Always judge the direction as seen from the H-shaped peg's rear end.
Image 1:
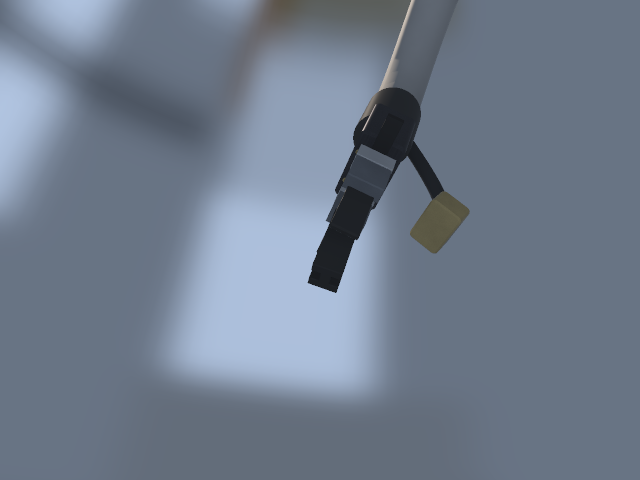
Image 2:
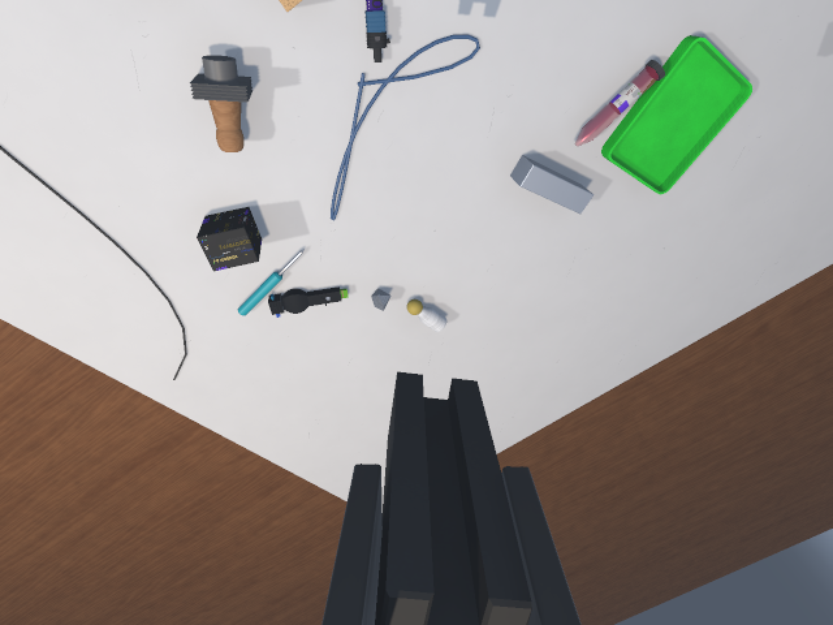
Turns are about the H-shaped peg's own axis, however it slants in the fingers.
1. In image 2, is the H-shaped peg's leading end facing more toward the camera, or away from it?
Away
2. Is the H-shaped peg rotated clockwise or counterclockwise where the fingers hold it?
Clockwise
